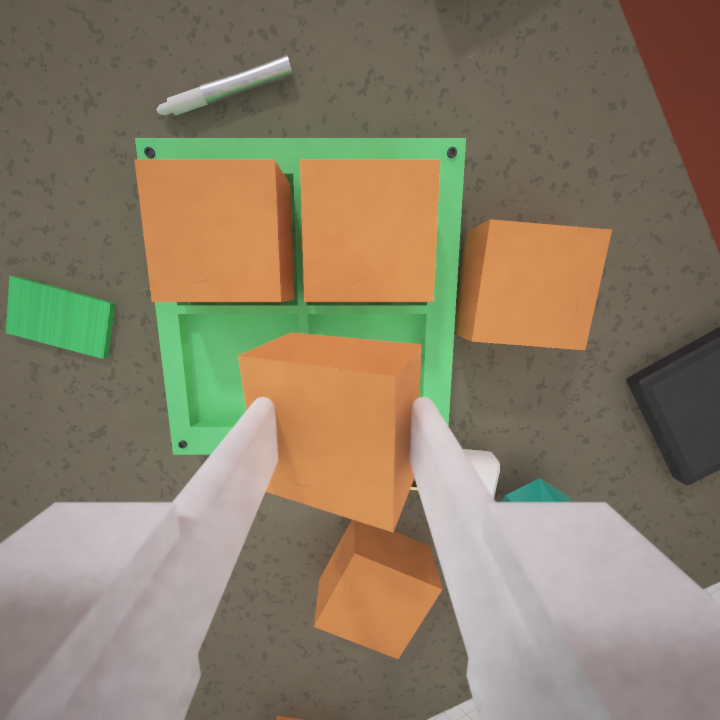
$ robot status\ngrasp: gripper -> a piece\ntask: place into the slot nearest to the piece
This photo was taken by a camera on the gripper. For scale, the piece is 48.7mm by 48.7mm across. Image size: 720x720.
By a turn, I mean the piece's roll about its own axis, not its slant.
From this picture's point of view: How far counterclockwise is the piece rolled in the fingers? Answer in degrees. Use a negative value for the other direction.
1.6
